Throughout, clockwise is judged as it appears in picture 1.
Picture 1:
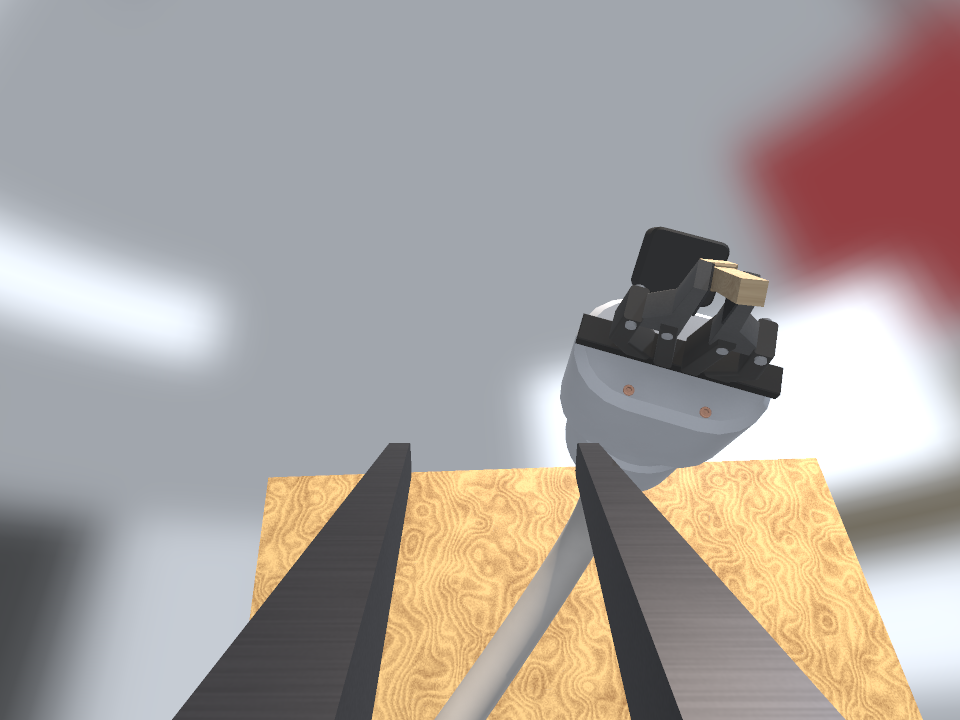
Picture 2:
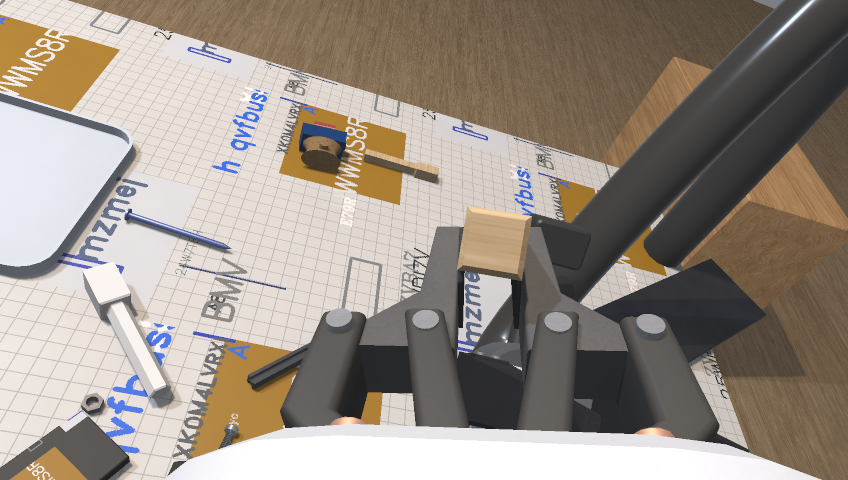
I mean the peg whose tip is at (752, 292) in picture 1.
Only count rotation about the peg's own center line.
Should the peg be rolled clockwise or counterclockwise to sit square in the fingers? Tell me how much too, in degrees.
Clockwise, 9°
